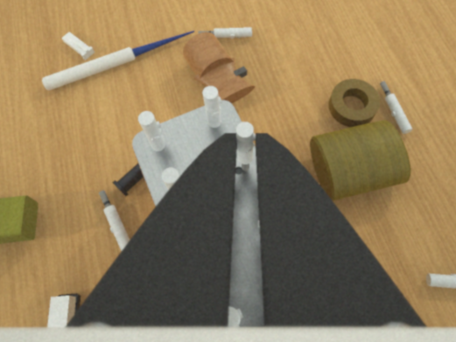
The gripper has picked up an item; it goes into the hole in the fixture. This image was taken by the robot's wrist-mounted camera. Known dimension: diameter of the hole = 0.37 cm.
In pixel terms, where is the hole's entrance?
(238, 170)
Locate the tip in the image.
(245, 167)
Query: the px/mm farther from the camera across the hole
2.1
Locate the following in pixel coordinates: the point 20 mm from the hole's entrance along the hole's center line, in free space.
(237, 152)
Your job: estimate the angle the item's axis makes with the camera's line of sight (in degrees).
21.4 deg
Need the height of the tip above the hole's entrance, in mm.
2 mm
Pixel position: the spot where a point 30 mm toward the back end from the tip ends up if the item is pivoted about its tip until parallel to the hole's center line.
(245, 138)
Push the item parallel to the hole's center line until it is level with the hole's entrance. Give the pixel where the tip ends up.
(245, 168)
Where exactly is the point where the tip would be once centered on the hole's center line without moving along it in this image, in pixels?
(238, 169)
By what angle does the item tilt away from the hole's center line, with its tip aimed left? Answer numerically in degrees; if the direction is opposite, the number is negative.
-0.4
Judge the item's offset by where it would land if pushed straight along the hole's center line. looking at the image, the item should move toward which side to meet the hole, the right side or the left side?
the left side
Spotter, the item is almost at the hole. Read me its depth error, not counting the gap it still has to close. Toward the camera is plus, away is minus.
-1 mm
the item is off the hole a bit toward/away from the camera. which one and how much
away, 1 mm
